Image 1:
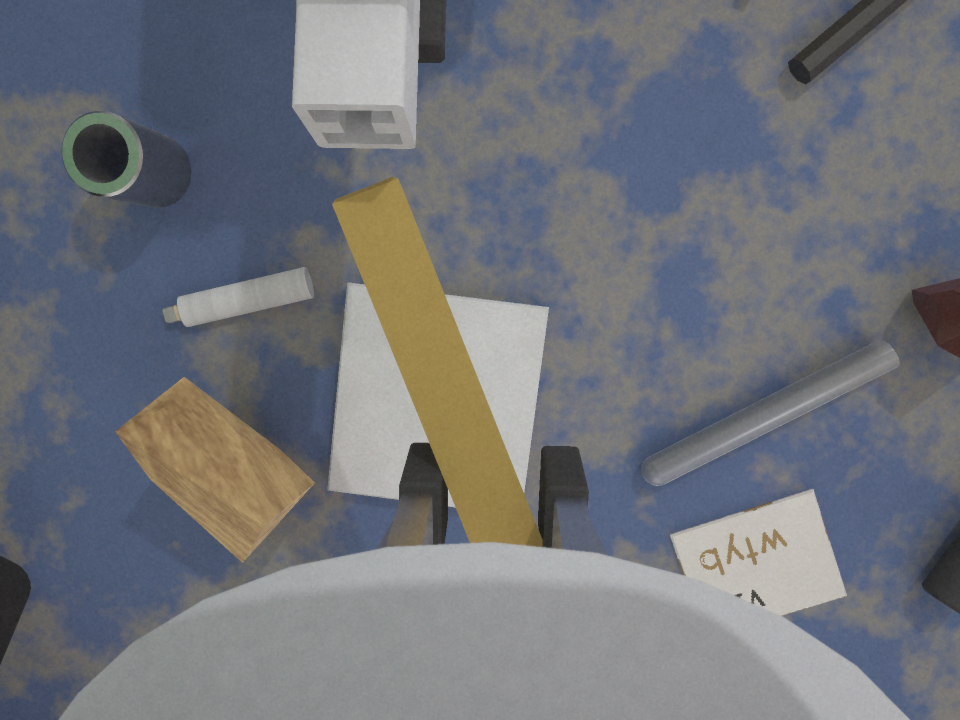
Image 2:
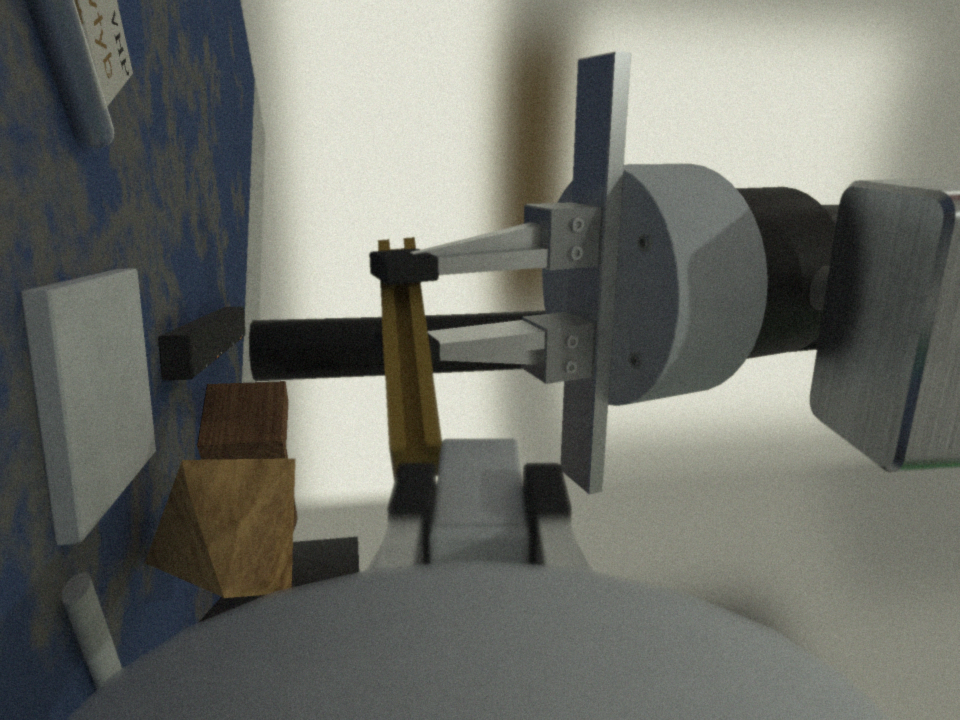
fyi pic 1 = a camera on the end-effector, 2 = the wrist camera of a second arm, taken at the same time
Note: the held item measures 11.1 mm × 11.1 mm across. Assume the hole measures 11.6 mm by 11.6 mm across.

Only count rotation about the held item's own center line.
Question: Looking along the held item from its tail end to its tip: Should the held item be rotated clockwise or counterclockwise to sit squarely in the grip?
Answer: counterclockwise
